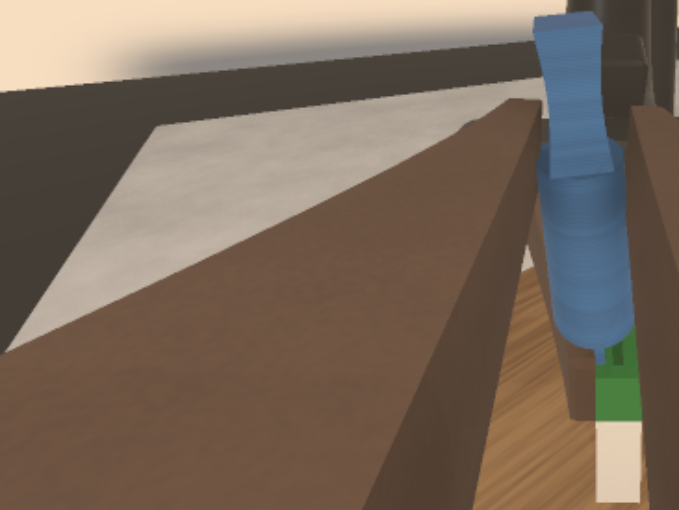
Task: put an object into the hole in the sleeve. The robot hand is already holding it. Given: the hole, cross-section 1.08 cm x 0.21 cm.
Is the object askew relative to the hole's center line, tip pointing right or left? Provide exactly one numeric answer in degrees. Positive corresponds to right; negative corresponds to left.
4
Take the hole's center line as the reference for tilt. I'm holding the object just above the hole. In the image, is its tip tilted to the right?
Yes
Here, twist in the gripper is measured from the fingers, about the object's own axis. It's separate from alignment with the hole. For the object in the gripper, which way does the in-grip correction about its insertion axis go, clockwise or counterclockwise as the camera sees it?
clockwise
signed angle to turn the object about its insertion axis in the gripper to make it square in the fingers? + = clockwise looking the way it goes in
+5°
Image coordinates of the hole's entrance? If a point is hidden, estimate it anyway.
[617, 346]
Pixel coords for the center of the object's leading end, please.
[598, 347]
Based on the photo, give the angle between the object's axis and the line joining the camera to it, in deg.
51
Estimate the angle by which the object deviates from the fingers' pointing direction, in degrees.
90
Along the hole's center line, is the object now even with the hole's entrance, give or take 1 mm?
Yes
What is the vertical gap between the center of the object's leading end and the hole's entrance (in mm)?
0.7
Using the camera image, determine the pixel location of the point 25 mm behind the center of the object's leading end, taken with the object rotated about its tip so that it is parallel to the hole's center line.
[597, 240]
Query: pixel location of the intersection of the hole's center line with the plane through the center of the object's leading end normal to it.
[617, 344]
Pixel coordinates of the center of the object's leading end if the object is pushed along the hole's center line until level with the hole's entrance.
[598, 349]
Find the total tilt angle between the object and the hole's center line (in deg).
4
